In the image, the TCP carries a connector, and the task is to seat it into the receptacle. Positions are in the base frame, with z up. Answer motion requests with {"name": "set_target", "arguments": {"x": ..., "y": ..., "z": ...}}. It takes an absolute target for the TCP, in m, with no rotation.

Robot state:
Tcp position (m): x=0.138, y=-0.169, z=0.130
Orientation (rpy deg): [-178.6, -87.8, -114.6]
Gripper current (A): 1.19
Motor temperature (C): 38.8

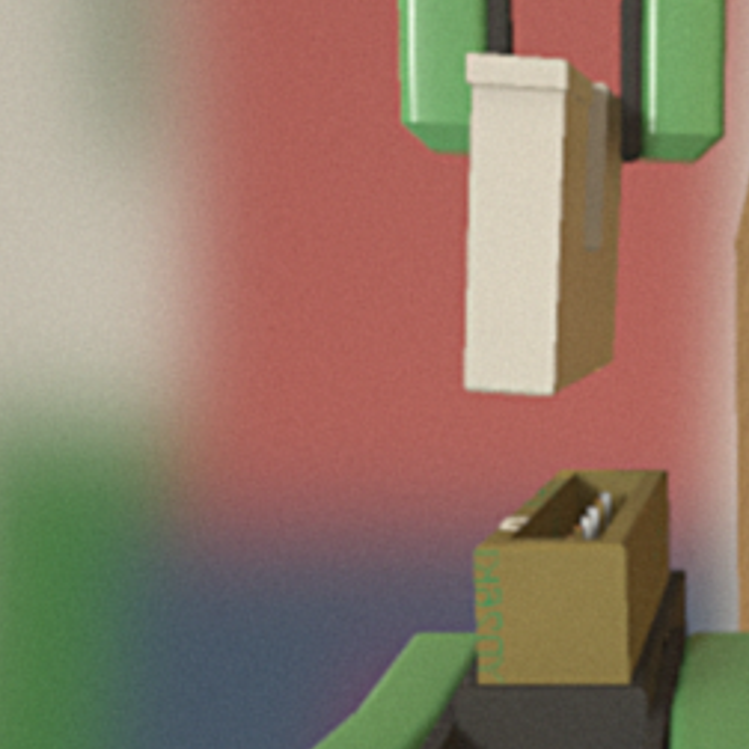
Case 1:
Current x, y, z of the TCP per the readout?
x=0.138, y=-0.169, z=0.130
